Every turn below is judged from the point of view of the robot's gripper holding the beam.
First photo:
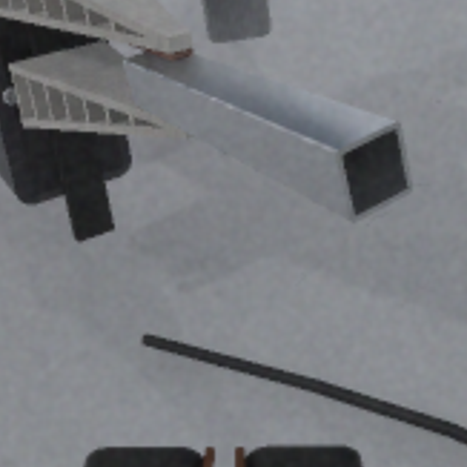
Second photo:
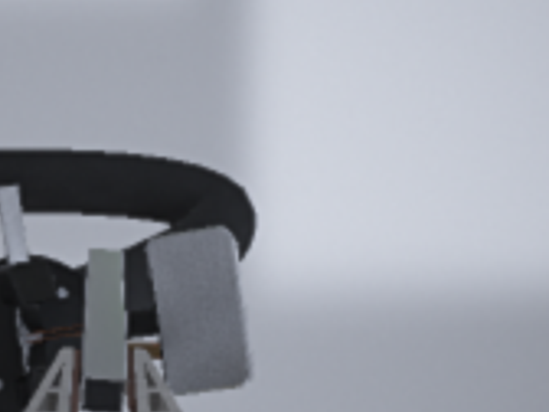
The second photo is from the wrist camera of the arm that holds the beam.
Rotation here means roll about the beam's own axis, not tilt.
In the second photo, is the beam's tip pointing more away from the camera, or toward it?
Away
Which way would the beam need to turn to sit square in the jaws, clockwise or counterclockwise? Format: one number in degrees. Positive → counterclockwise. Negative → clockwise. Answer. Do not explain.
+5.7
